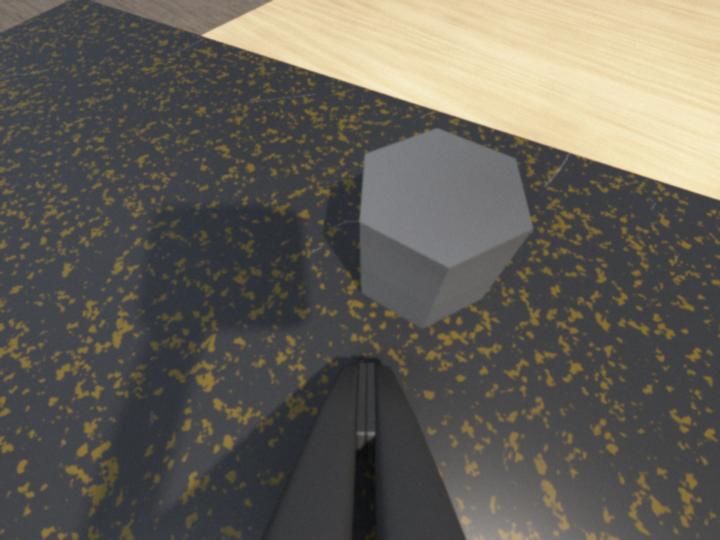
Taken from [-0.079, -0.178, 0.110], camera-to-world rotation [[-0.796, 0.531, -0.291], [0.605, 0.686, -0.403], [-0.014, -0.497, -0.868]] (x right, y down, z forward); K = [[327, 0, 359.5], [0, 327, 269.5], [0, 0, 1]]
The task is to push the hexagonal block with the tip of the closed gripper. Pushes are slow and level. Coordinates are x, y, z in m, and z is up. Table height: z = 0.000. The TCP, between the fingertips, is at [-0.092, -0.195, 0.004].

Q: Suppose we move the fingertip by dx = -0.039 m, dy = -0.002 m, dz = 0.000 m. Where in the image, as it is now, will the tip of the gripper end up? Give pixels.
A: [451, 301]

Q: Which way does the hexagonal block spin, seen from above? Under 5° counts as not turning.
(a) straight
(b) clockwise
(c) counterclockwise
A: c

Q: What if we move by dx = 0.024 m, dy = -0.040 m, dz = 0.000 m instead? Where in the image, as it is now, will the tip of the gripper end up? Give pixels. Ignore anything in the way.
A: [238, 323]

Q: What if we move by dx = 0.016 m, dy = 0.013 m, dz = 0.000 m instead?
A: [349, 448]

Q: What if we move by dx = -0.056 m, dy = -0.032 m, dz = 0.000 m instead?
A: [427, 223]
